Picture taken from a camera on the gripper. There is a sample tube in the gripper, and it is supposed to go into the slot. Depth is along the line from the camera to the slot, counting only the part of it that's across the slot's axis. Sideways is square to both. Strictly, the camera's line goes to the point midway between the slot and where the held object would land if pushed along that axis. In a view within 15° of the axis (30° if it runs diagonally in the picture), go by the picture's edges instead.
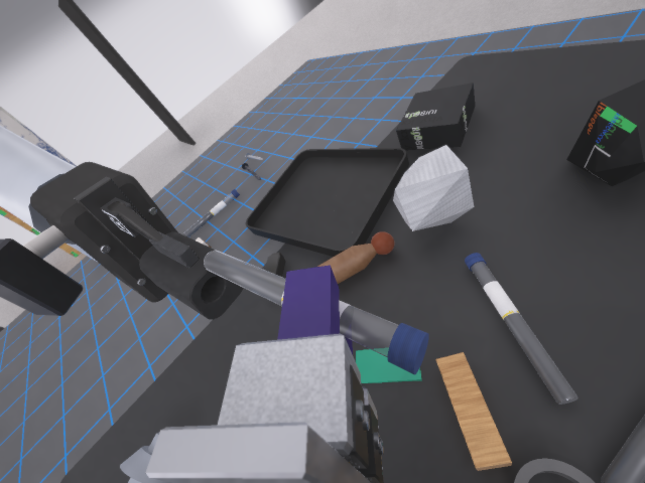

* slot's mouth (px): [213, 289]
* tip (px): [212, 260]
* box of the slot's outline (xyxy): [201, 276, 225, 302]
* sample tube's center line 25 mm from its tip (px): [247, 275]
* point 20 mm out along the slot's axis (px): [240, 304]
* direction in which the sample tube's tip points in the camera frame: [-0.81, -0.23, 0.55]
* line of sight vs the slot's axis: 47°
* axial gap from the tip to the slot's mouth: 2 mm
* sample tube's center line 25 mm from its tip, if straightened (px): [248, 278]
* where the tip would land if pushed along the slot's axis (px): [208, 258]
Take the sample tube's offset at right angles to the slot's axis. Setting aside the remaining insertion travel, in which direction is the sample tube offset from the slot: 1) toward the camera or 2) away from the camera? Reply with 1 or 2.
1
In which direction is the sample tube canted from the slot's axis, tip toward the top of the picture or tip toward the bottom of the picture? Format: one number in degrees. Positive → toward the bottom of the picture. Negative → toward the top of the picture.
1
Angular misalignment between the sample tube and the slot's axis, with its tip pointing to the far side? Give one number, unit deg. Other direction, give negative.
4
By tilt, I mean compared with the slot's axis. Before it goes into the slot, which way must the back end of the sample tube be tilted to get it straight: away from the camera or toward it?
The back end must be tilted 4° away from the camera.
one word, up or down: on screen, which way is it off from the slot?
up
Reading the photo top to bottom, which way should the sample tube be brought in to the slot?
Toward the bottom
